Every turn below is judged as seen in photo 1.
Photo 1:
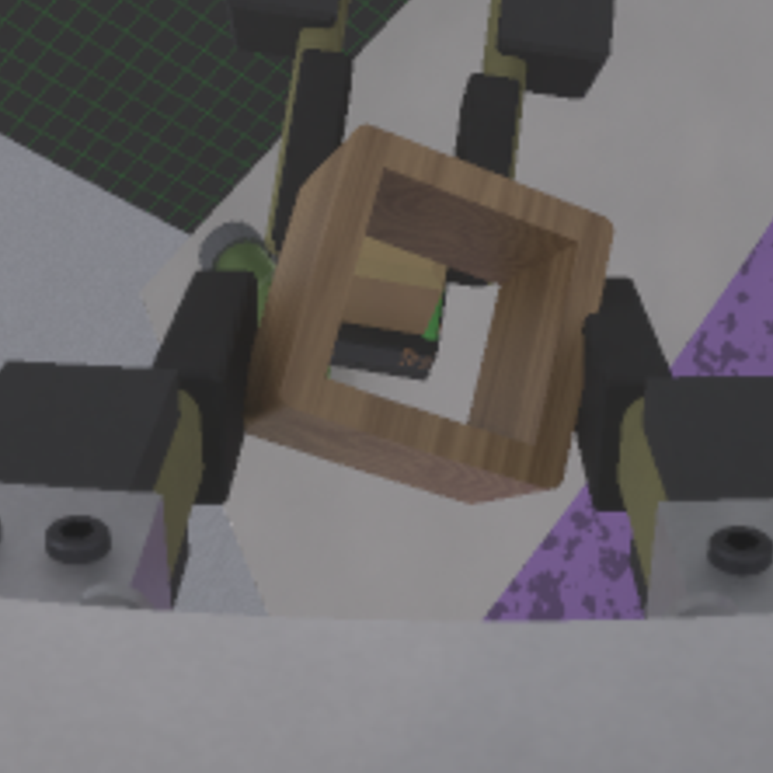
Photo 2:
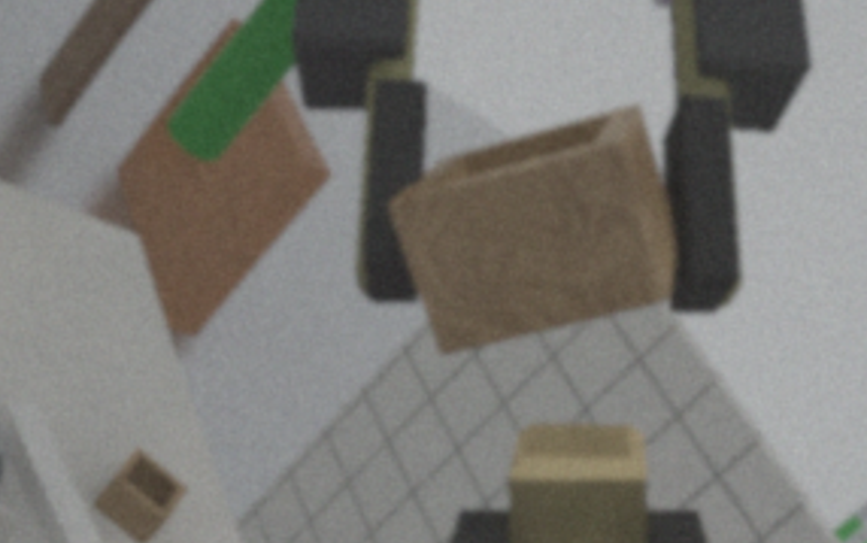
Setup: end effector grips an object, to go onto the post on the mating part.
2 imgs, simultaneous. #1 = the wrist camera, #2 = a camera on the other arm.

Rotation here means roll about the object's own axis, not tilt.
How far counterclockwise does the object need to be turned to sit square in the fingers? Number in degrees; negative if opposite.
14

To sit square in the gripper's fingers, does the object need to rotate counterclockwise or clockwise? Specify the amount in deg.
counterclockwise, 14 degrees
